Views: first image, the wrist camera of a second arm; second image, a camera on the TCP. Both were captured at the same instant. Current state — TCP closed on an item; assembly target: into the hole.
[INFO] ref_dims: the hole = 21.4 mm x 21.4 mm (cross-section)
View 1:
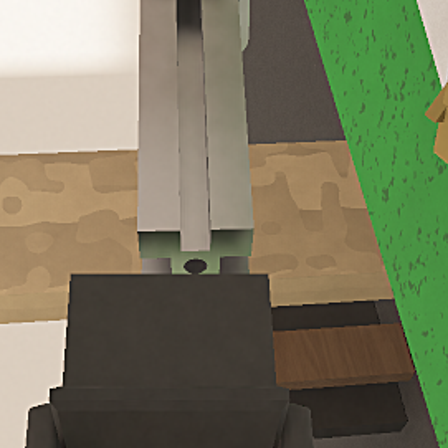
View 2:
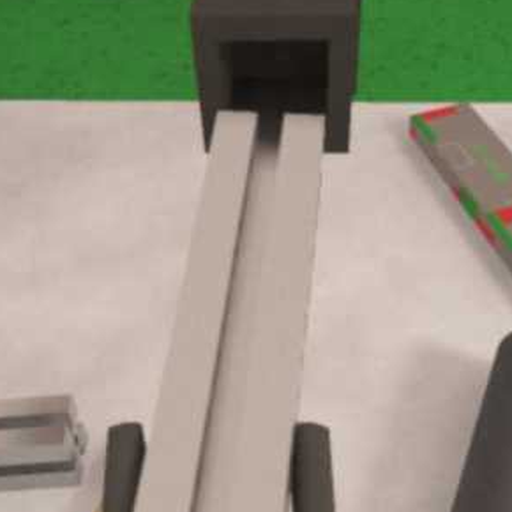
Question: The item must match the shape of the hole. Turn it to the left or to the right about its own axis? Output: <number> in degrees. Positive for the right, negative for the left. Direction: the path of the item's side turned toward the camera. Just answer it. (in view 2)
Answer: -2
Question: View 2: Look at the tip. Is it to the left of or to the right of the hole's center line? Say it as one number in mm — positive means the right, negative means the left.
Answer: +0.6
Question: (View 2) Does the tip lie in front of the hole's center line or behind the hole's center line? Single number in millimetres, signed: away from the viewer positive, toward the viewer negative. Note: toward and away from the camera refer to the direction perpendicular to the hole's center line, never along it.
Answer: +4.7
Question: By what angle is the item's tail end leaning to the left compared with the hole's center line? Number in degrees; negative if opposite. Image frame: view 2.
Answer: +2
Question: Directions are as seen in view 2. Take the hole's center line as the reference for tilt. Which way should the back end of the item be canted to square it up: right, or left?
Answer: It should be canted right.
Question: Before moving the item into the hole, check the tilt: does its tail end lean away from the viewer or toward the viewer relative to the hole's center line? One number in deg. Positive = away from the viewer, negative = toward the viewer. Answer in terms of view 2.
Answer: 0
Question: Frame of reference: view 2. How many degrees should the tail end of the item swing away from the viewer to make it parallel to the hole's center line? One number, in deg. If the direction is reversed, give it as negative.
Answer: 0
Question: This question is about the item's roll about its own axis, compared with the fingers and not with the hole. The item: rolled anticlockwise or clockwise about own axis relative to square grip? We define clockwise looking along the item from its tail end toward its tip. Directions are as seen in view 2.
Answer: anticlockwise
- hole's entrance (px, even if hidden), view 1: (169, 332)
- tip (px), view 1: (195, 266)
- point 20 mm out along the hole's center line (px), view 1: (169, 243)
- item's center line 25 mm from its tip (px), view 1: (192, 163)
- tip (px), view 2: (271, 157)
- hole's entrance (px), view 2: (274, 89)
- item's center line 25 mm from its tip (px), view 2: (257, 248)
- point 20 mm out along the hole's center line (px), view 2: (268, 155)
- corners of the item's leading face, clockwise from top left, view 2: (217, 111), (324, 115), (320, 200), (223, 195)
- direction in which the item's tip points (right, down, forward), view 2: [0.12, -0.83, 0.54]
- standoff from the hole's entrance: 14.6 mm
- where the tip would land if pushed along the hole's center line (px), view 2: (275, 110)
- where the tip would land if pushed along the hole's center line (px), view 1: (196, 332)
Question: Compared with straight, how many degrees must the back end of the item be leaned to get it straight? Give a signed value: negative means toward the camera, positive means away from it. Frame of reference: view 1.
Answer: +2°
